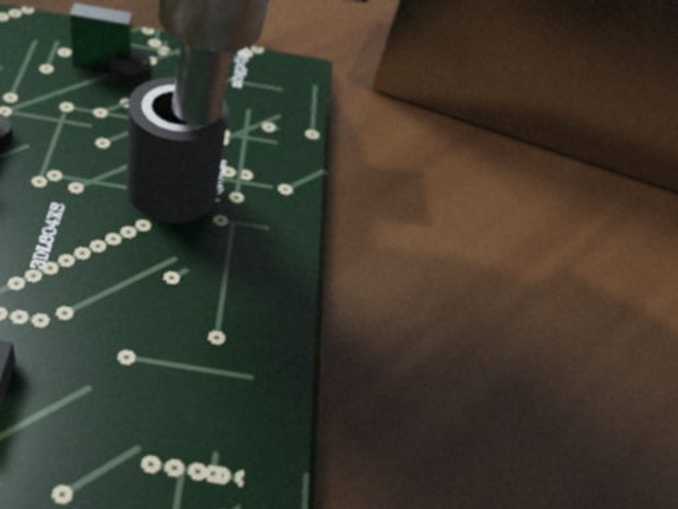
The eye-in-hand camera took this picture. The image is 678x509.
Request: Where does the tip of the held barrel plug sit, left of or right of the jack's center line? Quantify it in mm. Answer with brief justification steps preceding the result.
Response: Lower end at [195, 115], jack at [178, 107]
Gap along the axis ≈ 0.2 mm
Pushed straight in, it lands at [195, 117]
Its miss has a component of 17.6 px right
Scale that way ≈ 8.91 px/mm
Offset = 17.6 / 8.91 = 2.0 mm
Final answer: Right, 2.0 mm
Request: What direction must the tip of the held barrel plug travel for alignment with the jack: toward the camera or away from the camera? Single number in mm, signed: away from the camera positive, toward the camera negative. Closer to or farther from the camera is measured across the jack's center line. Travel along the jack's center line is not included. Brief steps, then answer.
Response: Lower end at [195, 115], jack at [178, 107]
Gap along the axis ≈ 0.2 mm
Pushed straight in, it lands at [195, 117]
Its miss has a component of 7.2 px toward the camera
Scale that way ≈ 5.52 px/mm
Offset = 7.2 / 5.52 = 1.3 mm
Final answer: 1.3
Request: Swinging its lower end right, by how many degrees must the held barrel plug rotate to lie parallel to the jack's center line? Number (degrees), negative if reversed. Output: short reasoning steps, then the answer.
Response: Lower end at [195, 115]
10 mm back along its center line: [208, 30]
If it were straight, that would be at [205, 29]
The difference has a component of 3.9 px right
At about 9.93 px/mm, that's 3.9 / 9.93 = 0.4 mm
Its tail end leans asin(0.4 / 10) = 2° that way, so its lower end points left
Final answer: 2
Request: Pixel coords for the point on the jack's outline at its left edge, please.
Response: [151, 104]
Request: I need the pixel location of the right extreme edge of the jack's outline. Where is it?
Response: [206, 111]
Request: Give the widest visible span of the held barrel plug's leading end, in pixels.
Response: 34 px
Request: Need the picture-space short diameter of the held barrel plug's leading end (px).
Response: 21 px
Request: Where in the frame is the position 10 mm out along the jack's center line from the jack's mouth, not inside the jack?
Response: [186, 22]
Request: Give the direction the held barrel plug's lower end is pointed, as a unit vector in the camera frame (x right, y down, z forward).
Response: [-0.15, 0.55, 0.82]
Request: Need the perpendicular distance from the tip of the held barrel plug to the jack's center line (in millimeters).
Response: 2.4 mm
